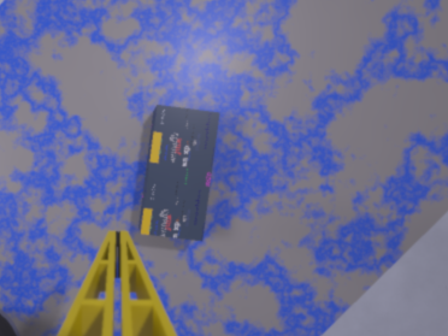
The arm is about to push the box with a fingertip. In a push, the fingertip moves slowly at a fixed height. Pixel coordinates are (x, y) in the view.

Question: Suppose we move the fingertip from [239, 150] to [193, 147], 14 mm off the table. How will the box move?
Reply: It slides, and turns counterclockwise by about 15° (seen from above).
